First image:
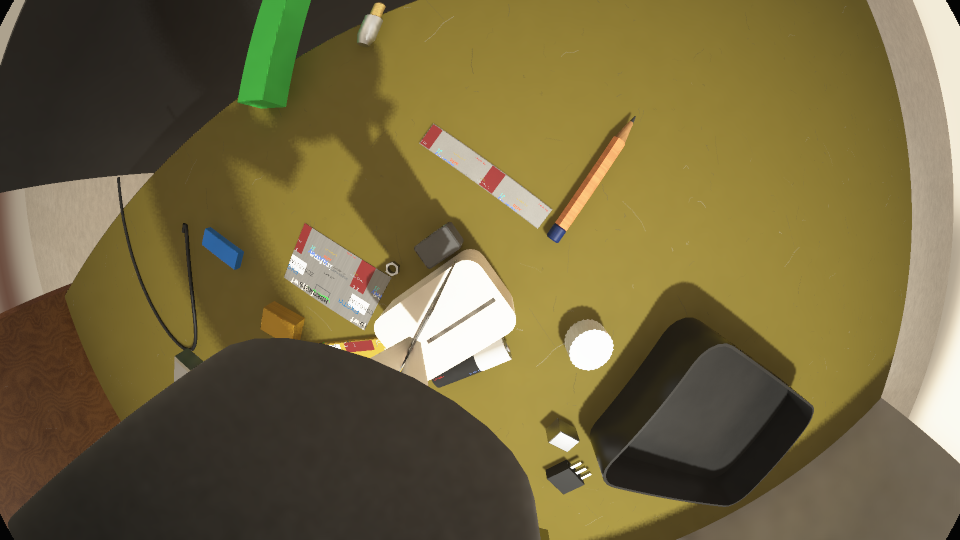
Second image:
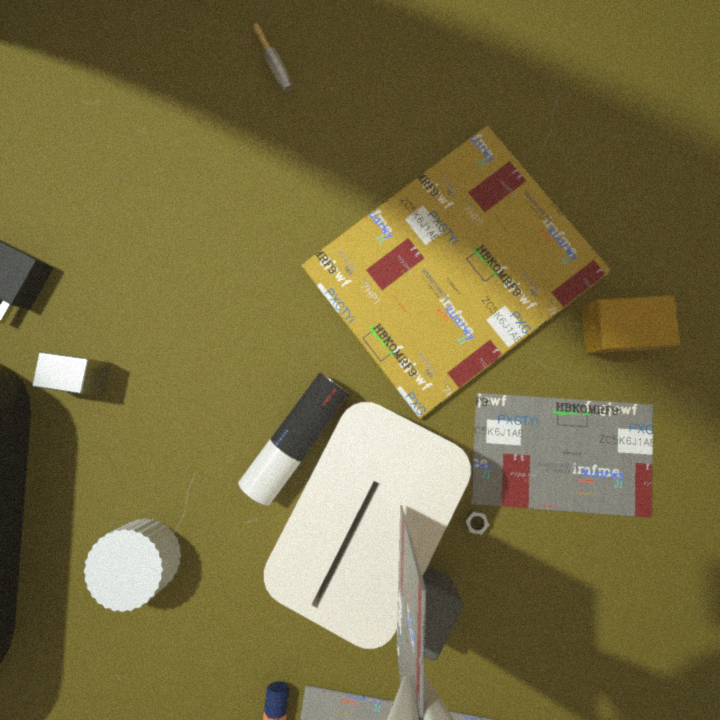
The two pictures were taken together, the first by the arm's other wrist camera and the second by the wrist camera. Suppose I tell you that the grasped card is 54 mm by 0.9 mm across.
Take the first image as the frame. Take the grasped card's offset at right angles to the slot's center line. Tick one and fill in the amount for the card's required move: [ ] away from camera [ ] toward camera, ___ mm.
Away from camera, 13.4 mm
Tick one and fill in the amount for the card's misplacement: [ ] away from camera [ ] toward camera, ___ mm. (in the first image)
Toward camera, 13.4 mm
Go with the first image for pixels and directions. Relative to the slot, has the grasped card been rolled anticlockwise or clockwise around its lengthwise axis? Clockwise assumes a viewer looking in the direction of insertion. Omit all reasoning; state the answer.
anticlockwise
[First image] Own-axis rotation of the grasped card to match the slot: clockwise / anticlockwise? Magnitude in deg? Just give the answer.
25° clockwise
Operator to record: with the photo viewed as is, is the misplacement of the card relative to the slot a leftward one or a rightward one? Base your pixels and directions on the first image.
Leftward
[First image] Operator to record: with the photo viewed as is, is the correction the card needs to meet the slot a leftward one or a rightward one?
Rightward
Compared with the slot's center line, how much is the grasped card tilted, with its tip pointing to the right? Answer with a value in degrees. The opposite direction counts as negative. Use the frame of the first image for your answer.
0
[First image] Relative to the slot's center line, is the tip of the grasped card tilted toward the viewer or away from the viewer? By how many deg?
0°
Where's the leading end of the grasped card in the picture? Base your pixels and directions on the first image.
(436,295)
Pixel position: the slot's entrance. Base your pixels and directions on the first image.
(459,321)
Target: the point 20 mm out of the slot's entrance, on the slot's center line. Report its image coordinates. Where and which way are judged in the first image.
(456,334)
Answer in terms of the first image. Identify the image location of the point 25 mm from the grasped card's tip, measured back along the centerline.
(429,309)
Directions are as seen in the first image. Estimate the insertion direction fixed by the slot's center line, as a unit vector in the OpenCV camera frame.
[0.04, -0.25, 0.97]
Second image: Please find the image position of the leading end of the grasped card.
(399,574)
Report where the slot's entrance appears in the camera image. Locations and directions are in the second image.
(345,543)
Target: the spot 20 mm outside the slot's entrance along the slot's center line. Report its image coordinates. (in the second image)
(342,560)
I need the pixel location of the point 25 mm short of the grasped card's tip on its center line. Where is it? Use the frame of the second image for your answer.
(403,600)
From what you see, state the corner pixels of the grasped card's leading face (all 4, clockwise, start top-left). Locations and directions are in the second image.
(399,508), (402,508), (399,641), (396,641)
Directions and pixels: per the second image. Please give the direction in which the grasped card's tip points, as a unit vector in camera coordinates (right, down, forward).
[0.03, 0.09, 1.00]
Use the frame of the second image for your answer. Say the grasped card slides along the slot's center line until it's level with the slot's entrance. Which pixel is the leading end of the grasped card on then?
(399,571)
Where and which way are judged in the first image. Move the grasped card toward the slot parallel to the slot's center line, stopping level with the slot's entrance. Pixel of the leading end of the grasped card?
(437,293)
